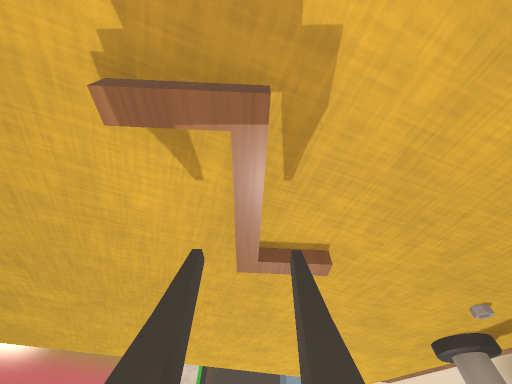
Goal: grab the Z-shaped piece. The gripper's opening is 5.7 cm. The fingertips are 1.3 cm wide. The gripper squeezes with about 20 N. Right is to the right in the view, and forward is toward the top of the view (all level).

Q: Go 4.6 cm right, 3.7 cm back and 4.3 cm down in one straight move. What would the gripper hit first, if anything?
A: The Z-shaped piece
